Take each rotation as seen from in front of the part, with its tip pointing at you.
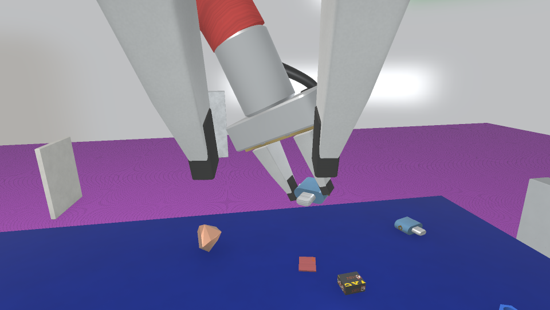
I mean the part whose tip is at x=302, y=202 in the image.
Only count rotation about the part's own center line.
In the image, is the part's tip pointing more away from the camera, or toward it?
Toward
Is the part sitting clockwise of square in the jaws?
Yes
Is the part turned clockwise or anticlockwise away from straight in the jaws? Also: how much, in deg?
Clockwise, 22°
